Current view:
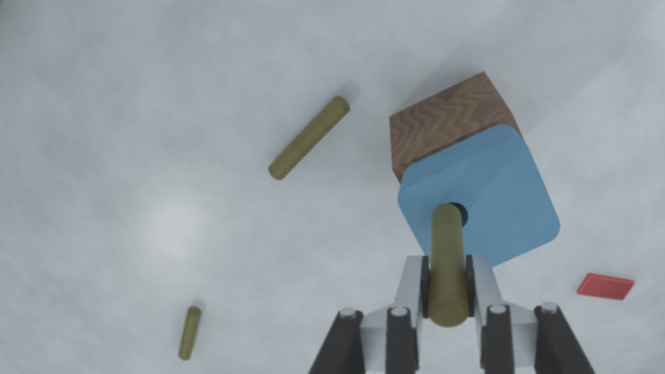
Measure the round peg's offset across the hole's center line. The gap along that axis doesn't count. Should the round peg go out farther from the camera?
Yes

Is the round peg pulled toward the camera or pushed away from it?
pulled

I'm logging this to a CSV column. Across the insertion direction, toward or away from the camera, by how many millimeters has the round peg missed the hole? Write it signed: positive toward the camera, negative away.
0.9

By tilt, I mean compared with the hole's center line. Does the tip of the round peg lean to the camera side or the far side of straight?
It leans to the camera side, by 6°.

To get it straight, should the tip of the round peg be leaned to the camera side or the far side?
Lean it 6° to the far side.

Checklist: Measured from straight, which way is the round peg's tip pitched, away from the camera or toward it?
The tip is pitched 6° toward the camera.

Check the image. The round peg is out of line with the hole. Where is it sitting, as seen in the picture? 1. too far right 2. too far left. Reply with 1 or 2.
2

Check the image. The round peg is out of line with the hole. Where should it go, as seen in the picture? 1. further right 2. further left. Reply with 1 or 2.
1

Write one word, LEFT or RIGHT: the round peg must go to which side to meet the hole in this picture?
RIGHT
